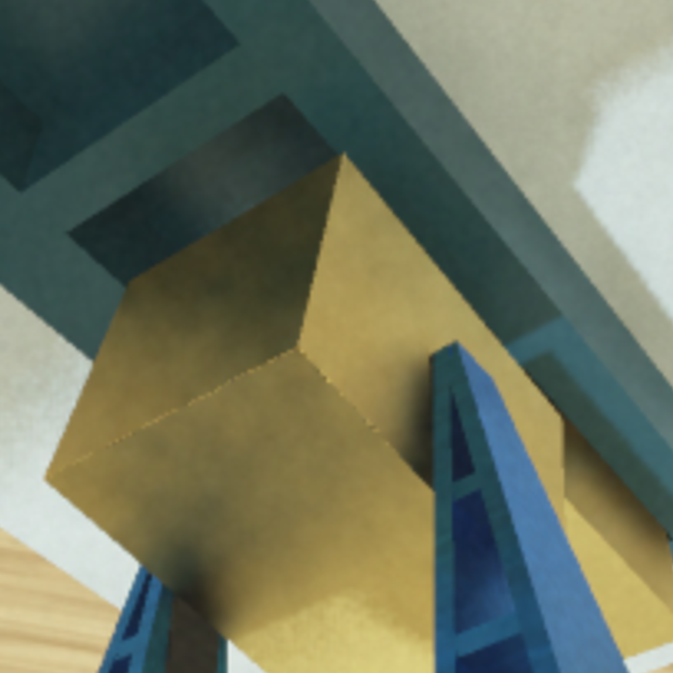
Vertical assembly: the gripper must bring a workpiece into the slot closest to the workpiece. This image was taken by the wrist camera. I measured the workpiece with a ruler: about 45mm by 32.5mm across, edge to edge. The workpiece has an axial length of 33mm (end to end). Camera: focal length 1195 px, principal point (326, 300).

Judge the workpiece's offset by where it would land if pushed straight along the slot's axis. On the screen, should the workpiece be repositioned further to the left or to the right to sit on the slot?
It should be repositioned further to the left.
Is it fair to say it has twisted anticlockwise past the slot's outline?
Yes
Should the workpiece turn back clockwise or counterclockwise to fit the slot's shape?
clockwise
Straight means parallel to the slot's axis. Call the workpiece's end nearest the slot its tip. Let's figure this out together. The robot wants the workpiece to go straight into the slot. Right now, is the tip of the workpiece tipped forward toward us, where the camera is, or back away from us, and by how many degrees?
Back away from us, 4 degrees.
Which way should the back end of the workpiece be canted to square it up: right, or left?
It should be canted right.
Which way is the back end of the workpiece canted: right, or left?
It's canted left.
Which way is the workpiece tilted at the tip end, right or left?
Right
